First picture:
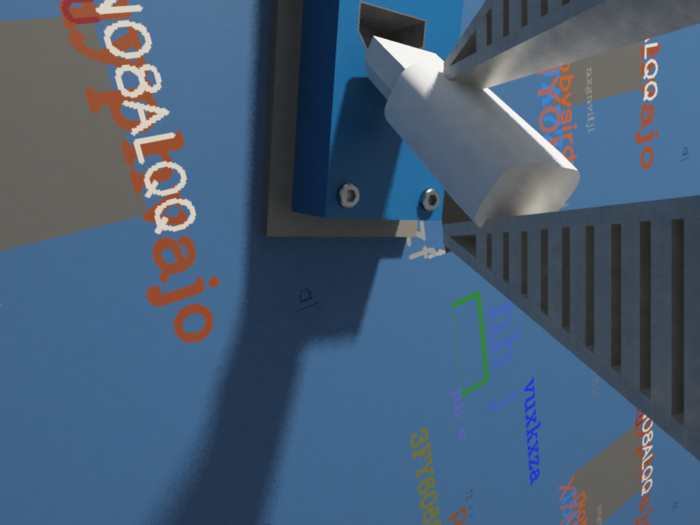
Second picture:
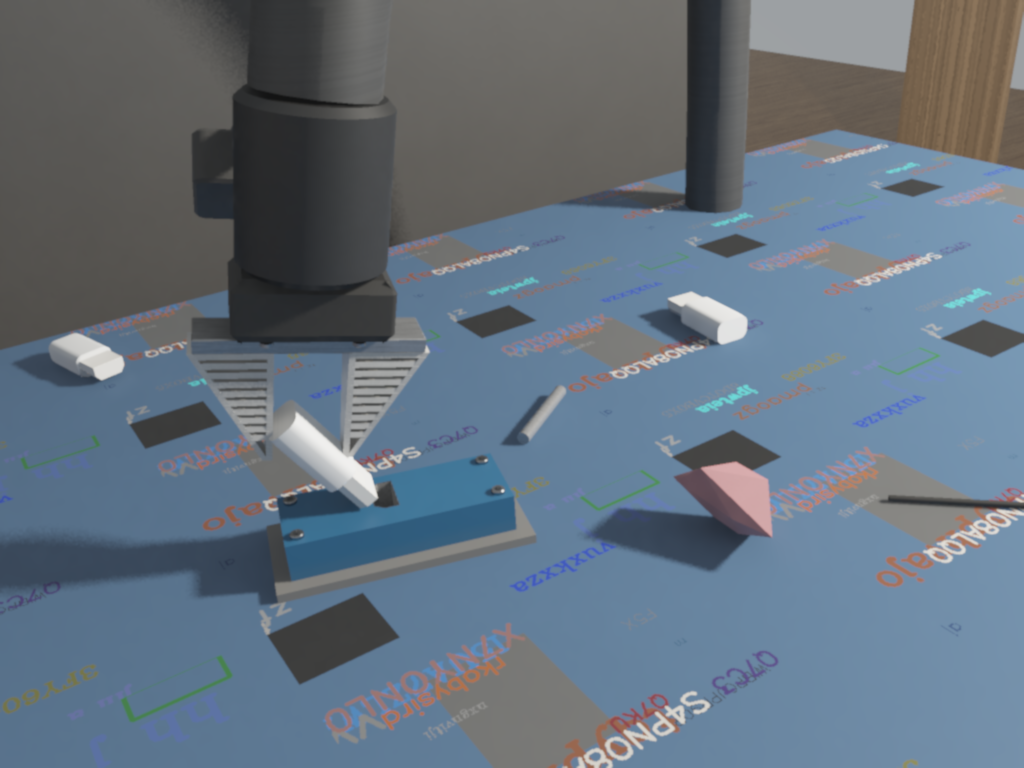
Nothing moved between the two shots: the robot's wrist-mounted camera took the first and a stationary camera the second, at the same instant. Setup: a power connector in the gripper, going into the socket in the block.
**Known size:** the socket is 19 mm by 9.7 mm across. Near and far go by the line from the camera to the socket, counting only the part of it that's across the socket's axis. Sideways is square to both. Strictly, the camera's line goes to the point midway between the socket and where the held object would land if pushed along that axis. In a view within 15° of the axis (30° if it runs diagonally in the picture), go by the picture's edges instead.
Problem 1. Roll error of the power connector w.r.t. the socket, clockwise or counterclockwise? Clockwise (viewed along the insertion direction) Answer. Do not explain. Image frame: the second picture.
clockwise

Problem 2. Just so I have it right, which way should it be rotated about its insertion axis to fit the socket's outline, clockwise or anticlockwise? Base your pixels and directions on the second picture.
Anticlockwise

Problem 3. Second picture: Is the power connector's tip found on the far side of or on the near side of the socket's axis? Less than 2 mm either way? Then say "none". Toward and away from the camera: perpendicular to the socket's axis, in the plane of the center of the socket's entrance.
none

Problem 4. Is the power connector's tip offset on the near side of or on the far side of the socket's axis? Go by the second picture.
near side

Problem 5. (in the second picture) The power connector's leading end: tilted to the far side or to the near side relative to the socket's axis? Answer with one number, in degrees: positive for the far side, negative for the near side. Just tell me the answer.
+3

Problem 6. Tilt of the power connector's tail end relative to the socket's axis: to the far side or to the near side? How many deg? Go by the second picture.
near side, 3 degrees

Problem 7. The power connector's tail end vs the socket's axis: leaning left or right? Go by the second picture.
left

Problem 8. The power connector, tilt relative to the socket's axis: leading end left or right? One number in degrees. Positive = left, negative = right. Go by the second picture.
-34
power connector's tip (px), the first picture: [396, 63]
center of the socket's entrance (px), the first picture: [392, 34]
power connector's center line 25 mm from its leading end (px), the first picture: [452, 120]
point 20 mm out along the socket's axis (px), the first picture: [452, 16]
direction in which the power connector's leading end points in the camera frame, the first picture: [-0.40, -0.70, 0.60]
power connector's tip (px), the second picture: [366, 493]
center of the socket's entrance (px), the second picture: [383, 495]
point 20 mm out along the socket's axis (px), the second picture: [377, 455]
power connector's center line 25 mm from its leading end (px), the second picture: [326, 458]
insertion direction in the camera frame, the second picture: [0.05, 0.88, 0.47]
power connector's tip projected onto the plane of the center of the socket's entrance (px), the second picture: [367, 498]
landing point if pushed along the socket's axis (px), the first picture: [389, 64]
